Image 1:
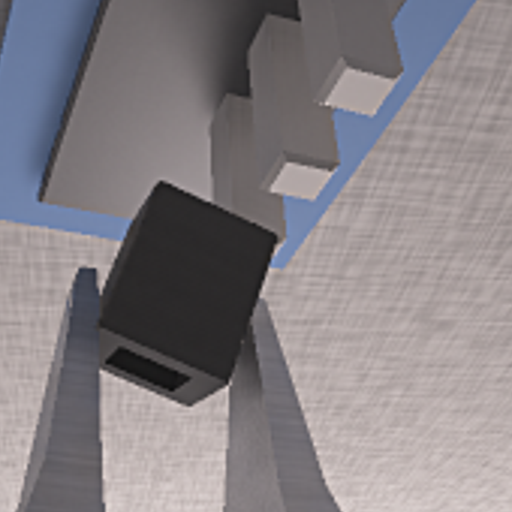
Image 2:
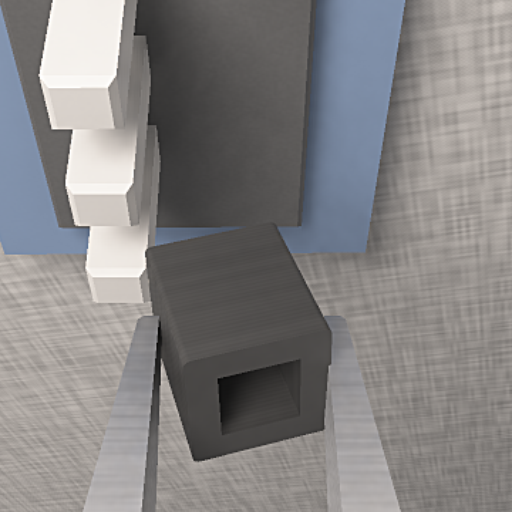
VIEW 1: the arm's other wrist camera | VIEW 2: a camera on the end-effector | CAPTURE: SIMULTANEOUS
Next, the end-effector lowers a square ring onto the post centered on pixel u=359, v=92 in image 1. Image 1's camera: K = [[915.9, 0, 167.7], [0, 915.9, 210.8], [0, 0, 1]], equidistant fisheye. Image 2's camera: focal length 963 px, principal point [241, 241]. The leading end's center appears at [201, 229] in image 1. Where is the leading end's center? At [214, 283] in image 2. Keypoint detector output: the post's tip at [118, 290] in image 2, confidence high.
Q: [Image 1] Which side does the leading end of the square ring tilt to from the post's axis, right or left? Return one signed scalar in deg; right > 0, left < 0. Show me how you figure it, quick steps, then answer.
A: Leading end at [201, 229]
10 mm back along its center line: [172, 303]
If it were straight, that would be at [203, 302]
The difference has a component of 31.5 px left
At about 8.79 px/mm, that's 31.5 / 8.79 = 3.6 mm
Its tail end leans asin(3.6 / 10) = 21° that way, so its leading end points right
Final answer: 21
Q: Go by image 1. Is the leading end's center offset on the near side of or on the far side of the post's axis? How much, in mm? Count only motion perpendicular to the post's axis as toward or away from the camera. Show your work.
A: Image 1: leading end at [201, 229], post at [359, 92]
Image 2: leading end at [214, 283], post at [118, 290]
Let g be the gap along the axis, d the offset away from image 1's camera, and s the offset to the right in image 1
s ≈ -20.1 mm
In image 1 it looks 12.5 mm out along the axis: 0.73 g + 0.68 d + 0.09 s = 12.5
In image 2 it looks -1.7 mm out along the axis: 0.83 g - 0.45 d + 0.32 s = -1.7
Solving: g = 10.8 mm, d = 9.4 mm
Final answer: Far side, 9.4 mm
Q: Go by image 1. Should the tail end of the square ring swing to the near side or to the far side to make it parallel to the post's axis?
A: Near side
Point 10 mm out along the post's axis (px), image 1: [371, 157]
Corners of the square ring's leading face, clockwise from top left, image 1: [159, 177], [281, 234], [237, 275], [128, 225]
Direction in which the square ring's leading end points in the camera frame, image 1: [0.34, -0.83, 0.44]
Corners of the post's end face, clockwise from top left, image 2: [92, 277], [139, 277], [143, 302], [98, 303]
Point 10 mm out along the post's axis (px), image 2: [112, 353]
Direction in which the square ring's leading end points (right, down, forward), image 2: [-0.28, -0.60, 0.75]
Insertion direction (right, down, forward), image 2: [0.00, -0.80, 0.60]
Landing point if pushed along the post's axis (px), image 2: [215, 211]
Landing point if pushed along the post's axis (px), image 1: [199, 159]
